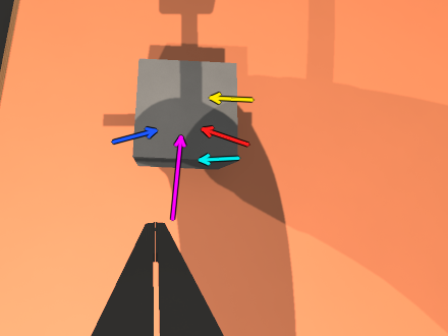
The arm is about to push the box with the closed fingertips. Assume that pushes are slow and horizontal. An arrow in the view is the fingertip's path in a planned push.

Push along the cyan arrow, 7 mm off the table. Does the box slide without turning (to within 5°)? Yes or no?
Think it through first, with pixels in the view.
The push goes from (238, 158) to (200, 160).
In the view, it goes mostly left.
The center of mass is at (182, 119). Projected to the push's height, it's at (179, 127).
The push's line passes below the center of mass.
Pushing left, below the center of mass, turns it clockwise.
Answer: No
